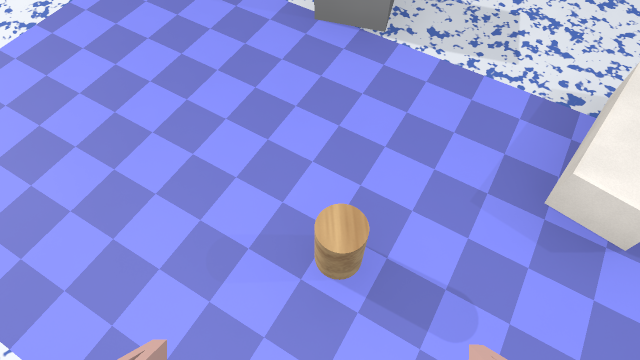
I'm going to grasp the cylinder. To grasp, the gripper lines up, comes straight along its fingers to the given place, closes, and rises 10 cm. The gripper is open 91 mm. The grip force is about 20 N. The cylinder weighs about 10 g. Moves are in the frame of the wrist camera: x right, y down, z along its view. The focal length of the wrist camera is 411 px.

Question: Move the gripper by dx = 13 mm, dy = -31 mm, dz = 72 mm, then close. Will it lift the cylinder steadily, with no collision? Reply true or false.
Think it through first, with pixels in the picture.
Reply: Open fingertips: (249, 225) and (440, 228)
Their height above the table: 25 mm
Way in: clear.
The fingers overlap it by 15 mm from their tips.
Width at the pads: 24 mm
Once gripped, the pads press on it head-on.
Weight: about 10 g
Center of mass: (340, 243)
The pads can hold that.
Answer: true
